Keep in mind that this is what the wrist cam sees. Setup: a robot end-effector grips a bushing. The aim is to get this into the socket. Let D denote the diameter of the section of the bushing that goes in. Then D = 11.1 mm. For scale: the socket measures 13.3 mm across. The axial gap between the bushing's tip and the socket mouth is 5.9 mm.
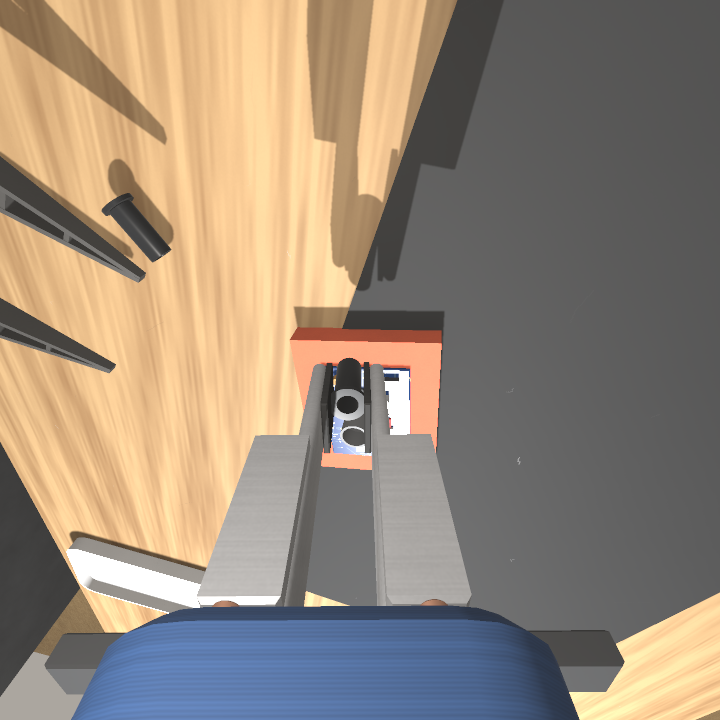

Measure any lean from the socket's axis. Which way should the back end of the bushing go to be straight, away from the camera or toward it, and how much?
Away from the camera, 7 degrees.
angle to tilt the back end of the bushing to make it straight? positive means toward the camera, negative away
-7°
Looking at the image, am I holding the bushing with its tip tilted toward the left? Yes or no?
Yes
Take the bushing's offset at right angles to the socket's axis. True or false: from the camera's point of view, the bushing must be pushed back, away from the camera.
True
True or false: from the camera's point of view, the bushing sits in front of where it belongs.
True
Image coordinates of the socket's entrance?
[354, 437]
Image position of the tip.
[349, 368]
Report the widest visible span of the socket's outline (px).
25 px
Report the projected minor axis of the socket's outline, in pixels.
17 px
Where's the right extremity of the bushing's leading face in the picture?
[361, 370]
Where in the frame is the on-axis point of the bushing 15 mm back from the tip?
[348, 386]
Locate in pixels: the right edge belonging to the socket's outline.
[366, 440]
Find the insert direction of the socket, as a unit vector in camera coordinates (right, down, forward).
[0.16, -0.55, 0.82]
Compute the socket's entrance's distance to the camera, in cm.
21.0 cm
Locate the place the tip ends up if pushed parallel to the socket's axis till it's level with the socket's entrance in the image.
[351, 361]
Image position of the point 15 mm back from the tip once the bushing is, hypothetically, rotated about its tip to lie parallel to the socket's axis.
[342, 388]
